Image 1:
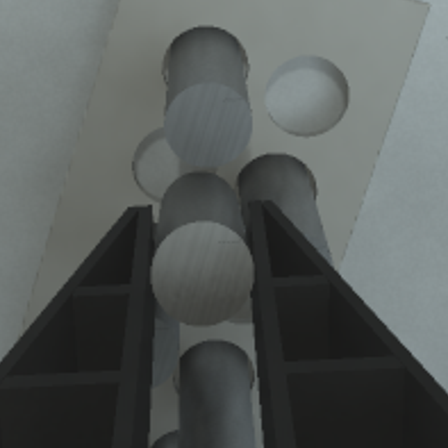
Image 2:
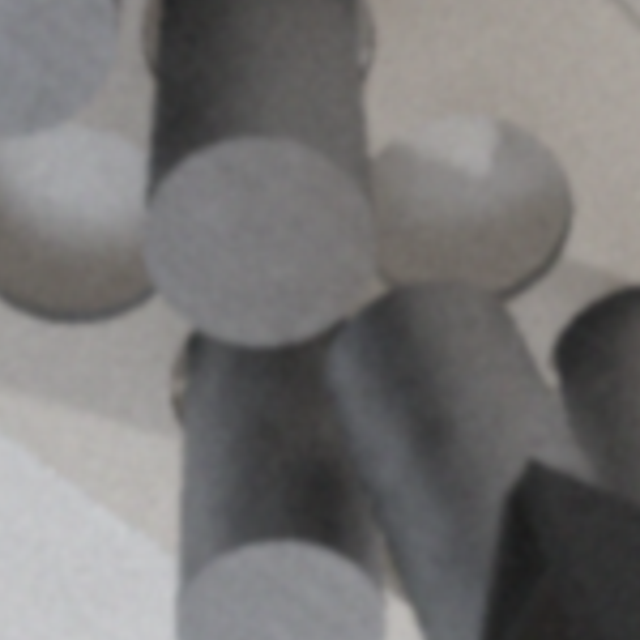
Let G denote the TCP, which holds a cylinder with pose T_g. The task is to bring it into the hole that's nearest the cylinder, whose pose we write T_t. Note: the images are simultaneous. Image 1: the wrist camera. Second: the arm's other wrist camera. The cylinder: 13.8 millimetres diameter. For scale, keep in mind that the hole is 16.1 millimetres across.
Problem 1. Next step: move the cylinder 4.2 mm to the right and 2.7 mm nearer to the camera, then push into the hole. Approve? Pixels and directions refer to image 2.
Not yet. Swing the cylinder's tail end 11° to the left and 8° nearer to the camera, pivoting on its tip. Then make that move, and push it straight in.
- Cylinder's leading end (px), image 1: (199, 211)
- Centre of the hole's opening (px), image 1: (174, 165)
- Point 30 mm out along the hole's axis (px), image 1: (171, 239)
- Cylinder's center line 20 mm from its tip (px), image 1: (200, 239)
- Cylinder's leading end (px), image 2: (423, 363)
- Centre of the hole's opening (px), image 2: (463, 215)
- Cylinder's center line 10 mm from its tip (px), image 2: (462, 452)
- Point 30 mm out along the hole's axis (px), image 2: (497, 433)
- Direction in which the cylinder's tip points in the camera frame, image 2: [-0.30, -0.62, 0.72]
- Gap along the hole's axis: 15.8 mm
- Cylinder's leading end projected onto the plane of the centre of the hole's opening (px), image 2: (411, 254)
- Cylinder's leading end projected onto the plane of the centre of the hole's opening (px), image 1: (198, 175)
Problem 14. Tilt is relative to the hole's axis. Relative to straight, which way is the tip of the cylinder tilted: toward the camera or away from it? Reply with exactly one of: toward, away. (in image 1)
away
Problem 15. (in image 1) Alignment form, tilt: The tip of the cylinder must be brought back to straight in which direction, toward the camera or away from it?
The tip must be brought back 13° toward the camera.
